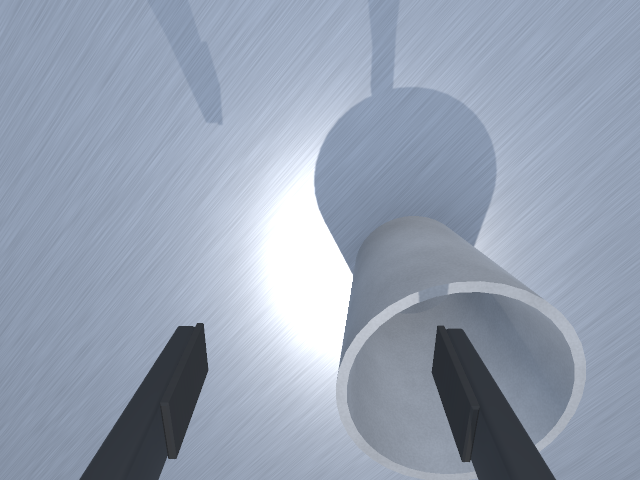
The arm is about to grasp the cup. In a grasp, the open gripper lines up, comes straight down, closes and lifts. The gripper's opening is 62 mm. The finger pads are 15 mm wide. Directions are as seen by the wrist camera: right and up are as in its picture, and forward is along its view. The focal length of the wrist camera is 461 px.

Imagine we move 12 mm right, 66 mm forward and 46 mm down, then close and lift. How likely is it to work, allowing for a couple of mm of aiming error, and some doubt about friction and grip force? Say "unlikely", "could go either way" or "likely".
unlikely

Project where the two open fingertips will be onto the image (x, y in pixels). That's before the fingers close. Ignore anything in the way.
(274, 421) and (424, 422)

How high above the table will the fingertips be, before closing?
59 mm
